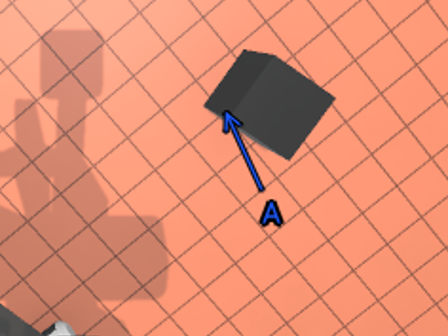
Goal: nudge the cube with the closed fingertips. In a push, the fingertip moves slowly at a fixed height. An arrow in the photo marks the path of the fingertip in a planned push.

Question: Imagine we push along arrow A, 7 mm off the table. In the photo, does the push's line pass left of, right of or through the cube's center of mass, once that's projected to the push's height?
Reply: Left of it

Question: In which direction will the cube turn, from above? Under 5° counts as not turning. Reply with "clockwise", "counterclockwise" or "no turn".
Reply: clockwise
